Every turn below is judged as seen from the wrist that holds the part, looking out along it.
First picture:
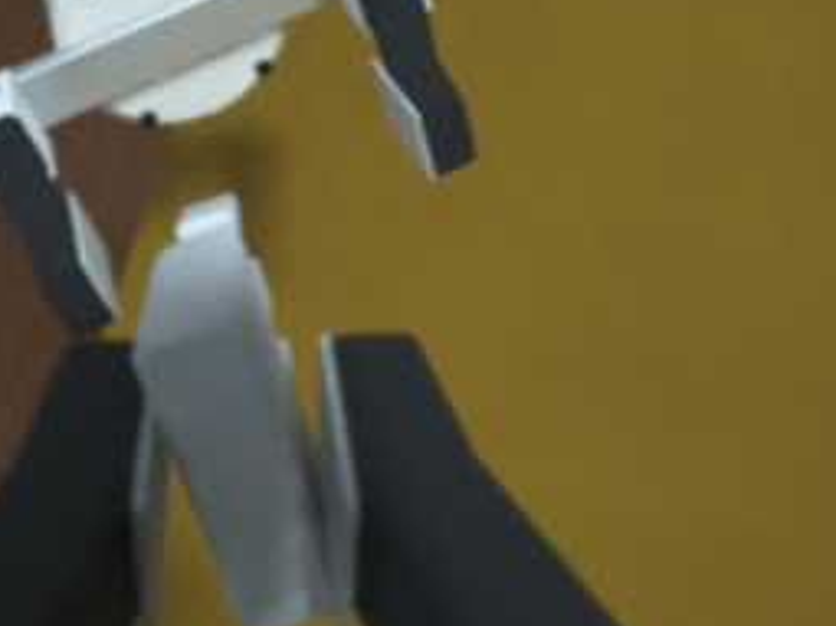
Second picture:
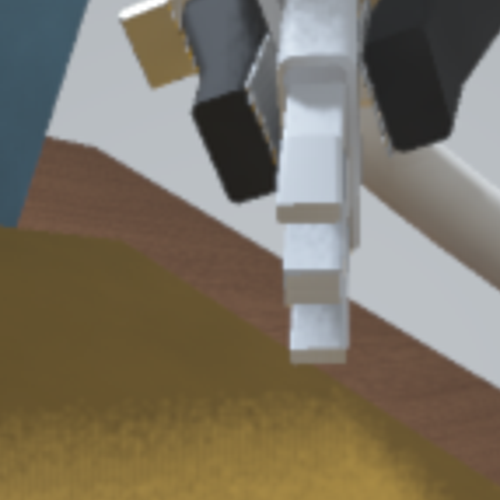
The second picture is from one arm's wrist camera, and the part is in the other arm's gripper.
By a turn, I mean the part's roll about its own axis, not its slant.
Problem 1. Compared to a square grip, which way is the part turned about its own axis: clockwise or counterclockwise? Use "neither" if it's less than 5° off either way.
counterclockwise
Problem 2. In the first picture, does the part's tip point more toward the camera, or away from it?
away
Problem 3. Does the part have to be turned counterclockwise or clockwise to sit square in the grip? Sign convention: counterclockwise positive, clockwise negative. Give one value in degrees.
-18
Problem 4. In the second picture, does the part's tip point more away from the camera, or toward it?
toward
